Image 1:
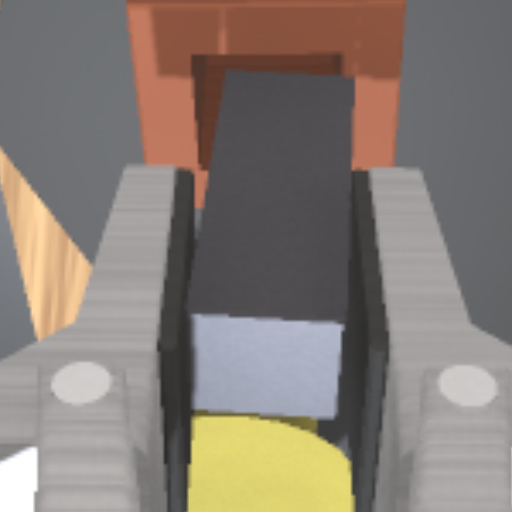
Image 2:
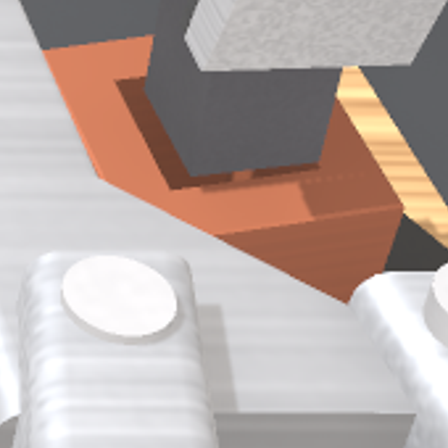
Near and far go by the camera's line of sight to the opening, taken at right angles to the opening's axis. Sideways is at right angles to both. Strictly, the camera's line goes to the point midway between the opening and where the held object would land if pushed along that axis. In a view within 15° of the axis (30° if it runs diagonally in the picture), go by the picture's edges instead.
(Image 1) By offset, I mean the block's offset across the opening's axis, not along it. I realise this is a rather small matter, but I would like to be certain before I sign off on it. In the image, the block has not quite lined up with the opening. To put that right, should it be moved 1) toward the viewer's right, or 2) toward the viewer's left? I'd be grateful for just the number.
2
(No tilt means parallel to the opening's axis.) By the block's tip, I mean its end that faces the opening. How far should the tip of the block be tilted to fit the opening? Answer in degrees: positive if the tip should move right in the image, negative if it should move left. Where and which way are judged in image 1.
-4°
